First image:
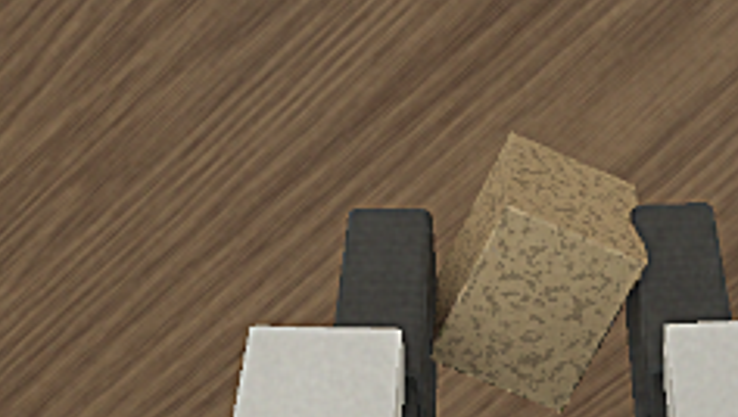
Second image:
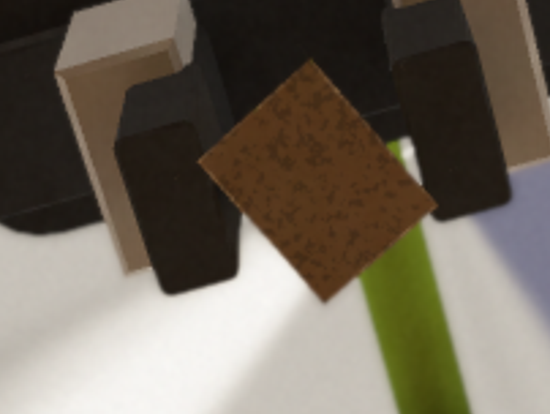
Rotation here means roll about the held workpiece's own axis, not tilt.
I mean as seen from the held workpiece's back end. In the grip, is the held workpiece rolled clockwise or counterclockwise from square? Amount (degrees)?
26.2 degrees clockwise

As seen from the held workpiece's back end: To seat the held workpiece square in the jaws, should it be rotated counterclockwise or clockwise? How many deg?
26.2 degrees counterclockwise

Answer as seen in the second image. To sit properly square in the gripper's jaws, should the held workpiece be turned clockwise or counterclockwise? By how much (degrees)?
26.2 degrees clockwise

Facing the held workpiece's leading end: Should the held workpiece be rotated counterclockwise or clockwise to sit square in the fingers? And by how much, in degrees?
26.2 degrees clockwise
